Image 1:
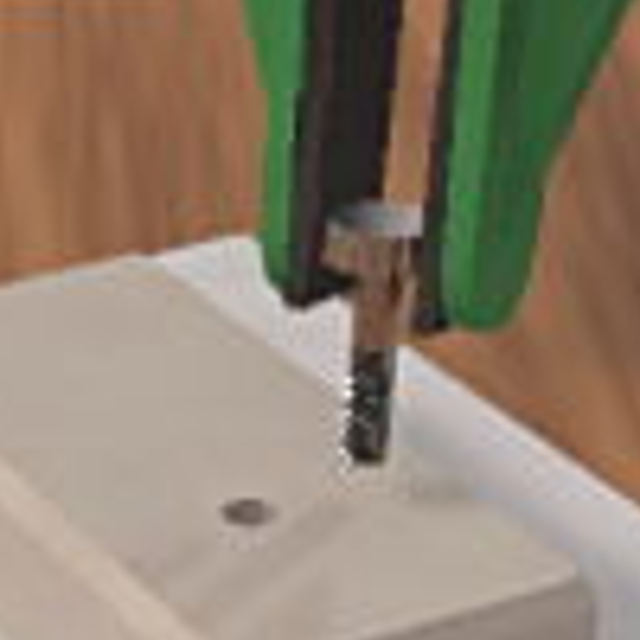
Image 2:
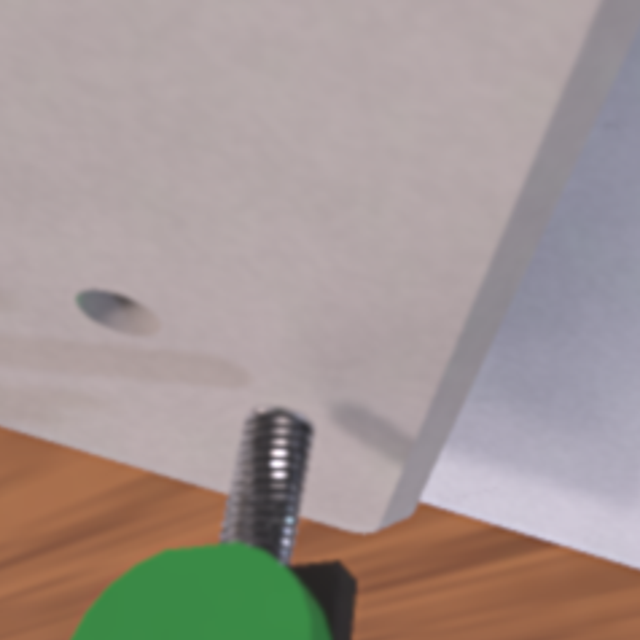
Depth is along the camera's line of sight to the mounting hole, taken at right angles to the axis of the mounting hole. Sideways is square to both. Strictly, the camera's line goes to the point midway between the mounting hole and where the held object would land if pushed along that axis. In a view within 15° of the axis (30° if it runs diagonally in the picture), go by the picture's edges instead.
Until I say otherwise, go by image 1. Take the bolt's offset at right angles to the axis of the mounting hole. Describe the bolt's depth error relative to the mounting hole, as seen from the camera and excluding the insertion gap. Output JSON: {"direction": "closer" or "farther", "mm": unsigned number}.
{"direction": "farther", "mm": 4.4}
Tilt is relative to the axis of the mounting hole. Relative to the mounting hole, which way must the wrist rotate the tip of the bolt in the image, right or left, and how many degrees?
Right, 3 degrees
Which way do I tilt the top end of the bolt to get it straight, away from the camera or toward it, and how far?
Toward the camera, 7 degrees
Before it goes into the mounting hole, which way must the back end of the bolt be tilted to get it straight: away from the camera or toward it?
The back end must be tilted 7° toward the camera.
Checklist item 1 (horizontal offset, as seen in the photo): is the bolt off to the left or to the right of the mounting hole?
Right
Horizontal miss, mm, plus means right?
8.9 mm
